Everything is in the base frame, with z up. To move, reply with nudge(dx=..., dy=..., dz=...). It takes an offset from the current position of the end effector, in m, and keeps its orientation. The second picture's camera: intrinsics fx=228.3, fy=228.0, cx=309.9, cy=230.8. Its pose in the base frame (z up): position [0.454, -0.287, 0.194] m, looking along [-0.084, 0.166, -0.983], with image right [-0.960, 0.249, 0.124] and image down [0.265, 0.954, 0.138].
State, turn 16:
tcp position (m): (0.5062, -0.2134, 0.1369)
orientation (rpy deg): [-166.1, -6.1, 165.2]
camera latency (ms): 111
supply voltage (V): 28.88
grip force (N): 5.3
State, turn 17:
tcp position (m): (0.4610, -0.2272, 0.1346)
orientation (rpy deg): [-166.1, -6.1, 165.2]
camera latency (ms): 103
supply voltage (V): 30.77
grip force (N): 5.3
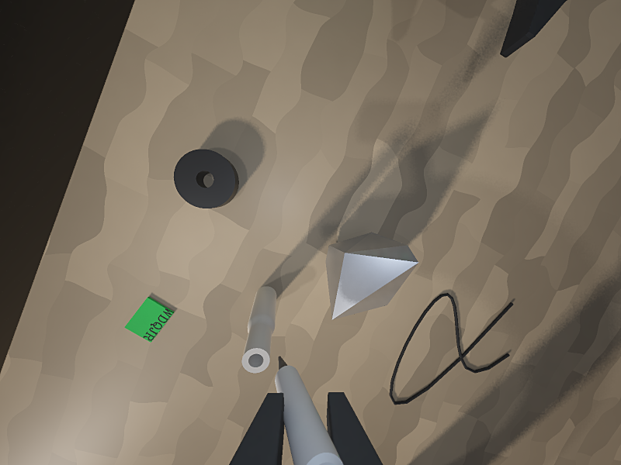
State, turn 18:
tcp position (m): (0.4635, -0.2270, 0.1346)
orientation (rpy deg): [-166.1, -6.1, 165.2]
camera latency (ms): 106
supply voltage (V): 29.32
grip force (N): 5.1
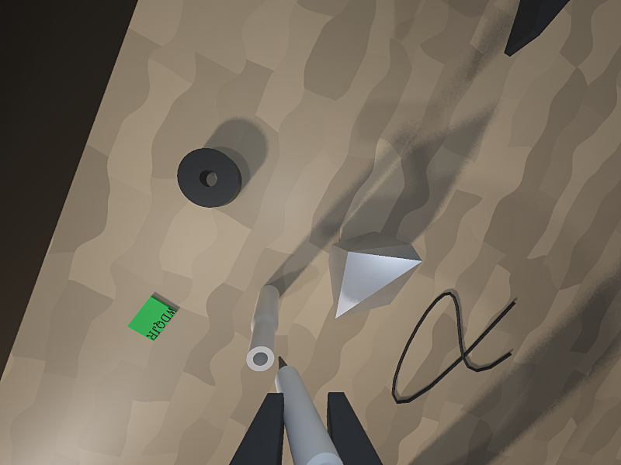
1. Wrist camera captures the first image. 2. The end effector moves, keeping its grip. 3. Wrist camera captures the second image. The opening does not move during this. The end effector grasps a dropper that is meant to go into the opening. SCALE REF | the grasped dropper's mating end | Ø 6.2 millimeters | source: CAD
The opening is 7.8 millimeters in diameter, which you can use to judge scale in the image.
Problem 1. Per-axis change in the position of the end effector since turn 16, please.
(-0.0427, -0.0136, -0.0023)
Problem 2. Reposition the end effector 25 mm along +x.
nudge(dx=0.0250, dy=0.0000, dz=0.0000)
